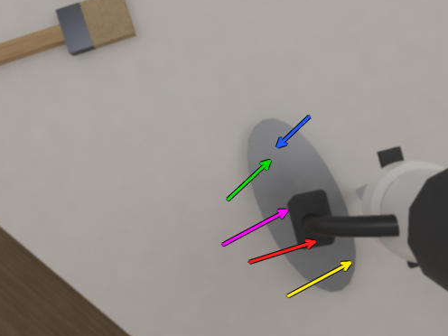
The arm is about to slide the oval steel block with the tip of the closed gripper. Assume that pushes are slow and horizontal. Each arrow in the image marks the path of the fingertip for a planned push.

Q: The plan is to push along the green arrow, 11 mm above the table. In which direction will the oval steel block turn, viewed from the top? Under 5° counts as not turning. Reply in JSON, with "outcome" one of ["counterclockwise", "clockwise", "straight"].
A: {"outcome": "clockwise"}
